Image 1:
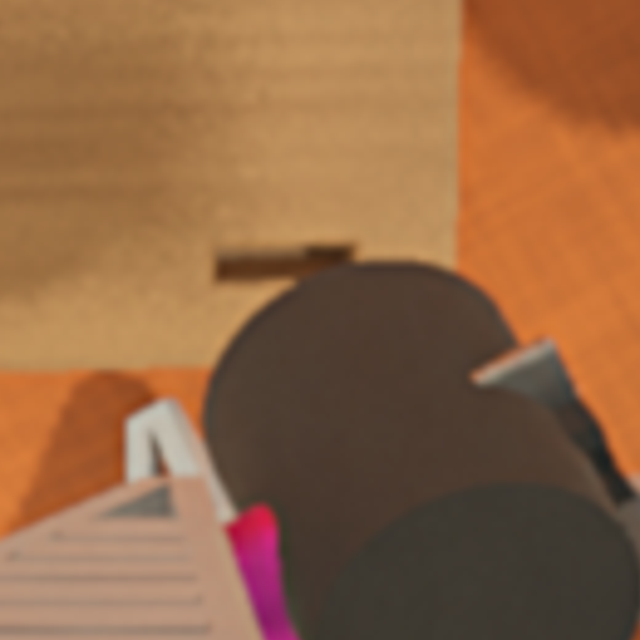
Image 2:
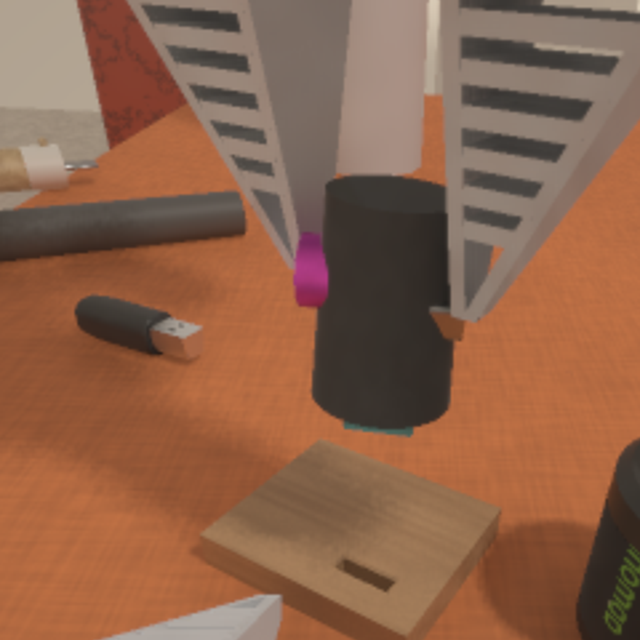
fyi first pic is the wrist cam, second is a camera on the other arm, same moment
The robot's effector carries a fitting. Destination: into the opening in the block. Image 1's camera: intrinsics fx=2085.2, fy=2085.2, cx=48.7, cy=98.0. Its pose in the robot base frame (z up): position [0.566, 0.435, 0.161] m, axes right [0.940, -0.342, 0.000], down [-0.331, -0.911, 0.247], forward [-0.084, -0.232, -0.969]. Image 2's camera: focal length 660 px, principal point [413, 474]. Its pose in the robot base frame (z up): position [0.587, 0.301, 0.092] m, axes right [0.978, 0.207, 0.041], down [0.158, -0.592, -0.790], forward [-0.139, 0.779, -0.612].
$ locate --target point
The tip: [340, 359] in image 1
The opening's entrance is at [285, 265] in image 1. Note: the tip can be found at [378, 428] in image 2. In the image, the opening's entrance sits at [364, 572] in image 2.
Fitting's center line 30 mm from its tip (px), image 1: [457, 579]
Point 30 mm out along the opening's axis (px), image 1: [336, 418]
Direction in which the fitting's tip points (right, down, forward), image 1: [-0.06, -0.25, 0.97]
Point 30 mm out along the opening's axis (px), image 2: [363, 429]
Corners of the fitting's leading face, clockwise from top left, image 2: [347, 419], [412, 427], [410, 437], [344, 429]
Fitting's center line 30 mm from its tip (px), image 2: [392, 229]
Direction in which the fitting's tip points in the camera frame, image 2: [-0.09, 0.77, 0.63]
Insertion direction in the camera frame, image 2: [-0.04, 0.79, 0.61]
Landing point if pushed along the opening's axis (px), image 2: [377, 561]
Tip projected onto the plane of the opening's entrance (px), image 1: [290, 223]
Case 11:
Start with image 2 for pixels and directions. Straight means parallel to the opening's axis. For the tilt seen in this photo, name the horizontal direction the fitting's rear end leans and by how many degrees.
Right, 3°
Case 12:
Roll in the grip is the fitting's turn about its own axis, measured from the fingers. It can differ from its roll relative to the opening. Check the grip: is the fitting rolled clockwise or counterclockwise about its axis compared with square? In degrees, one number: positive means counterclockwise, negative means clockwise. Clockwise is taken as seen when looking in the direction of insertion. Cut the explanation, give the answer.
27
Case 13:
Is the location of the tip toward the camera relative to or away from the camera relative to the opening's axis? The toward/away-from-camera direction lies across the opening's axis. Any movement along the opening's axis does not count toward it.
Away
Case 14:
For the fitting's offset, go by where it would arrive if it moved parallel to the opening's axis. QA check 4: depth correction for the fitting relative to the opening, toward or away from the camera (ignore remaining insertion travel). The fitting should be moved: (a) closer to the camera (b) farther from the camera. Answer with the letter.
a
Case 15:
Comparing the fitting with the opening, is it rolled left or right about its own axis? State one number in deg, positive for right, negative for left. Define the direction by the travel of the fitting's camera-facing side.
26
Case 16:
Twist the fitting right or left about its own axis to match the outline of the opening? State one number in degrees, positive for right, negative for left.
-26
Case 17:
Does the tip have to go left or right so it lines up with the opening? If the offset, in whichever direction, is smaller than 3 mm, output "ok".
ok
